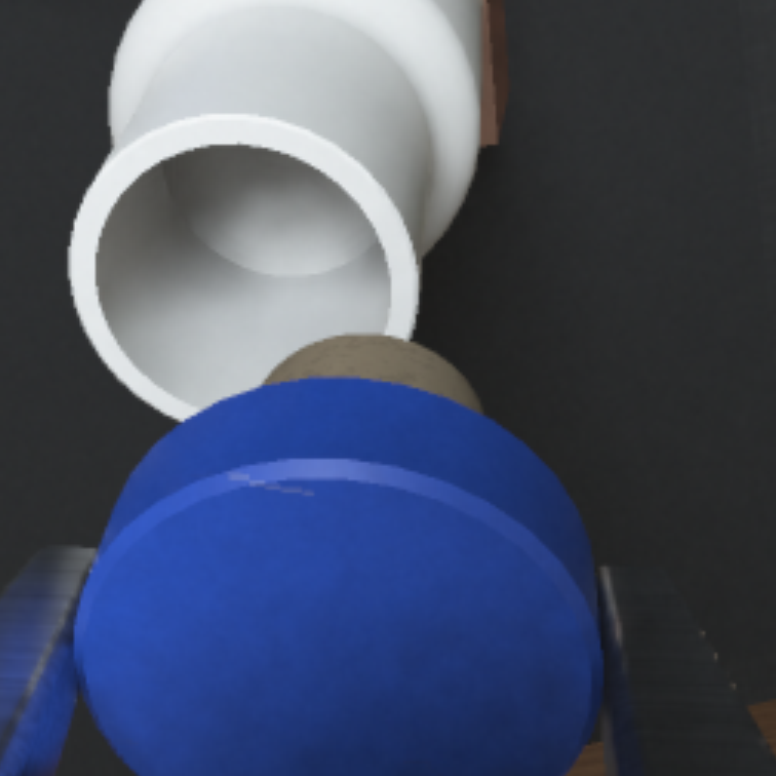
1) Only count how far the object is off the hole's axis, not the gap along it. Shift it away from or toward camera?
Toward
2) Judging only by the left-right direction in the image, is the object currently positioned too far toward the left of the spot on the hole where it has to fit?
No
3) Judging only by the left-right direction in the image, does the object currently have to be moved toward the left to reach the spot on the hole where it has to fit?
Yes
